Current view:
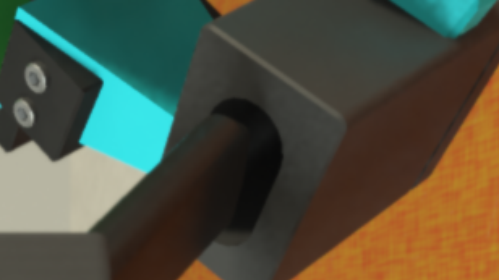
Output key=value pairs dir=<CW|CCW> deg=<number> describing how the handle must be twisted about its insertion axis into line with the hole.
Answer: dir=CW deg=10
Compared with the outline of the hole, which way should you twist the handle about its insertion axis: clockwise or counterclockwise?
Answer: Twist it clockwise.
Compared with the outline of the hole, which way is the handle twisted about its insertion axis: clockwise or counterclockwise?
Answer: It's twisted counterclockwise.
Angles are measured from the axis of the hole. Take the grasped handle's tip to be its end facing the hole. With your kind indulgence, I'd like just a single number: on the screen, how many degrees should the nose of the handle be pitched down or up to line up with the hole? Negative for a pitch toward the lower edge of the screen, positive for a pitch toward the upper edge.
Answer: -10°
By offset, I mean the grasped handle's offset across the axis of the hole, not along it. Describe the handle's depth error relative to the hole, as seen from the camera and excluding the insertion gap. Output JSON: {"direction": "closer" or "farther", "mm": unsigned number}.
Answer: {"direction": "closer", "mm": 3.5}
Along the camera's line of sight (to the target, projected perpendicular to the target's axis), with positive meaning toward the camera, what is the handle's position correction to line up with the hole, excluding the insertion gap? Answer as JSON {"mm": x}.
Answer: {"mm": -3.5}
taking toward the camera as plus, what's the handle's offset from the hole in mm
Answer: +3.5 mm
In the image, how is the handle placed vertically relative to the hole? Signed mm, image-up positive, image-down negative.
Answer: +1.9 mm
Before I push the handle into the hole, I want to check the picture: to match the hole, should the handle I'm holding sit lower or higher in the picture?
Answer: lower
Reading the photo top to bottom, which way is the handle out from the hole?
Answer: Toward the top
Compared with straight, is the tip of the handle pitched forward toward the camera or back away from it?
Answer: The tip is pitched back away from the camera.
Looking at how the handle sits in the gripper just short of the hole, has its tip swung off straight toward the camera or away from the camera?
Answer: Its tip has swung 3° away from the camera.
